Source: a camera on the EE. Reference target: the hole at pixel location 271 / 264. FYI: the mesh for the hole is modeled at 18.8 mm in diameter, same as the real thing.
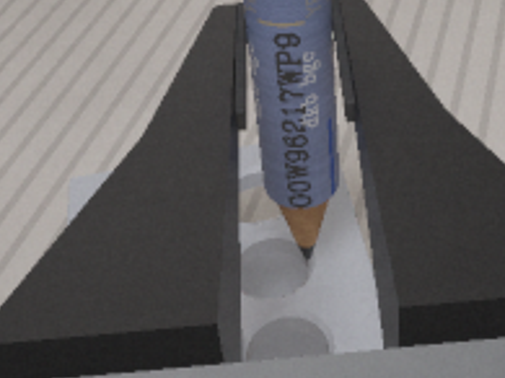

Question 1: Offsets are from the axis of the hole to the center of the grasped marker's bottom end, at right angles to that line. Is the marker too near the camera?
Yes

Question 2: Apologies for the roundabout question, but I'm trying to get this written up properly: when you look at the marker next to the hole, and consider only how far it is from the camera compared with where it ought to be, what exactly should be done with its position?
Move it farther from the camera

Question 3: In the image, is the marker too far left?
No

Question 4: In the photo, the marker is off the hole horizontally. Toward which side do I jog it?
The left side

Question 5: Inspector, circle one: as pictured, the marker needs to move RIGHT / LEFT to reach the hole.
Left
